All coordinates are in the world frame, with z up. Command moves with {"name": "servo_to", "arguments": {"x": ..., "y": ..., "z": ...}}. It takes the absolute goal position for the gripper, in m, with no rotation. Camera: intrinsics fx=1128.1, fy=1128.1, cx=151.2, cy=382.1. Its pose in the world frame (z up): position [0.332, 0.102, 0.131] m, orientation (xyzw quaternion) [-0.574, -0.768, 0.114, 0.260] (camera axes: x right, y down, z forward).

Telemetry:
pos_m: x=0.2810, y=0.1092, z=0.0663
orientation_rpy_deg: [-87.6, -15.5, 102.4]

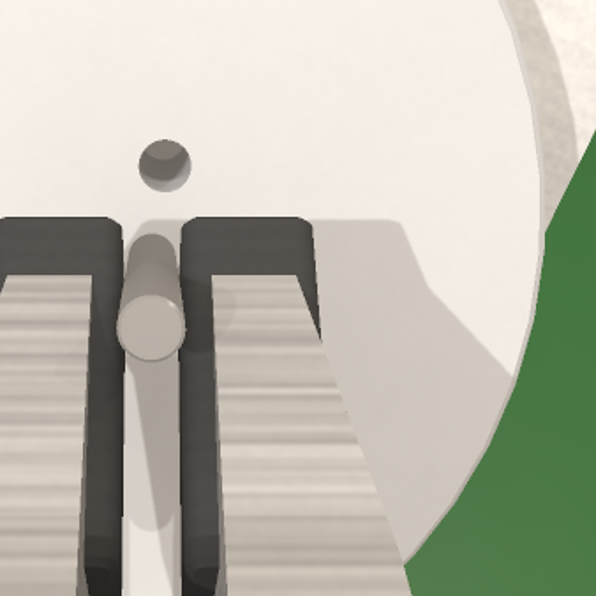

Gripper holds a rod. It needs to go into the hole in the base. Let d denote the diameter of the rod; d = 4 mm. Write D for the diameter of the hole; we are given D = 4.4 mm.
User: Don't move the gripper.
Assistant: {"name": "servo_to", "arguments": {"x": 0.2810, "y": 0.1092, "z": 0.0663}}

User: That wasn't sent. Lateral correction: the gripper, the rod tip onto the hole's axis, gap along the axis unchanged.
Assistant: {"name": "servo_to", "arguments": {"x": 0.2764, "y": 0.1076, "z": 0.0723}}
